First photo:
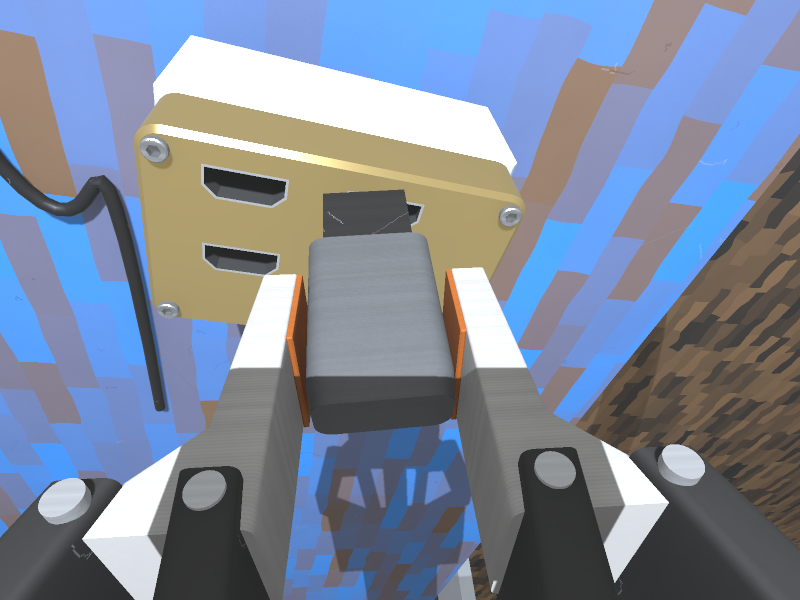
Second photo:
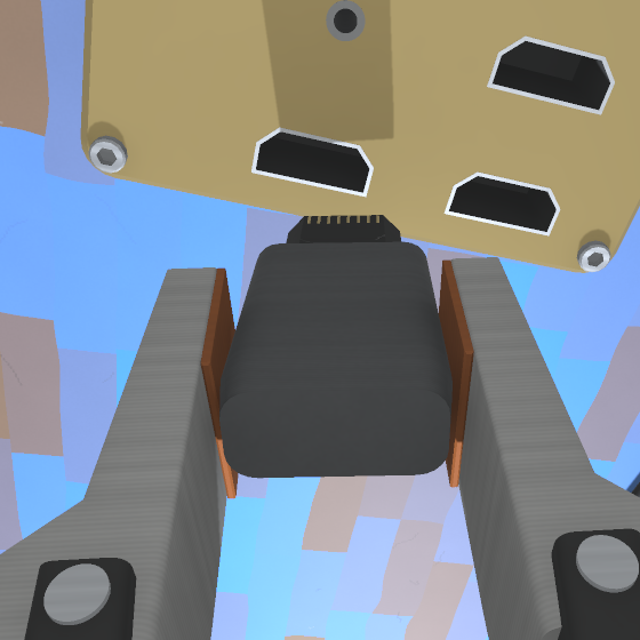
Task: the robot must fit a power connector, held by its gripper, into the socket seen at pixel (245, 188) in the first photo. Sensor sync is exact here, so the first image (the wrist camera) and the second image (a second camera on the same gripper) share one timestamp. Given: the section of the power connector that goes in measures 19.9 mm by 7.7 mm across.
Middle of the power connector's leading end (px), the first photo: (364, 203)
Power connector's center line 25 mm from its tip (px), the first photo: (371, 276)
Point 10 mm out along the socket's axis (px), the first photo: (239, 209)
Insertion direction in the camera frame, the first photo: [-0.08, -0.69, 0.72]
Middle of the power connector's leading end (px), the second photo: (344, 235)
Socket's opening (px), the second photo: (505, 202)
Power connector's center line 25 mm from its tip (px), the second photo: (341, 297)
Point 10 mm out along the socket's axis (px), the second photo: (516, 226)
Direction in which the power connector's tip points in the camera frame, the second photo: [-0.02, -0.46, 0.89]
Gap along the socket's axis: 10.6 mm
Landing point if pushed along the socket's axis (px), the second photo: (343, 209)
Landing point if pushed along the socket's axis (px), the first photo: (363, 181)
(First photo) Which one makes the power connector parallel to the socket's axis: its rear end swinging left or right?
Left
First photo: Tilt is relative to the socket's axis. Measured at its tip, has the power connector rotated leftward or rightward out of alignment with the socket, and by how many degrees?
Leftward, 3°
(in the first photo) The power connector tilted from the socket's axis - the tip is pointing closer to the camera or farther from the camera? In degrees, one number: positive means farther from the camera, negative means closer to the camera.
-6
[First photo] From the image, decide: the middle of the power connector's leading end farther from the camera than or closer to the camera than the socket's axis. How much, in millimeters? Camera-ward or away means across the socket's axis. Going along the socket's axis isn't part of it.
7.6 mm closer
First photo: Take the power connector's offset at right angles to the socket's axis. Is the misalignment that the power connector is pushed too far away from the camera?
No
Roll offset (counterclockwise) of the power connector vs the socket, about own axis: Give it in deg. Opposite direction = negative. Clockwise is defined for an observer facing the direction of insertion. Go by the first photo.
14
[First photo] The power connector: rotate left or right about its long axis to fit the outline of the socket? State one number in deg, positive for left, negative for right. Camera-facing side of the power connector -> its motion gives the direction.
-14
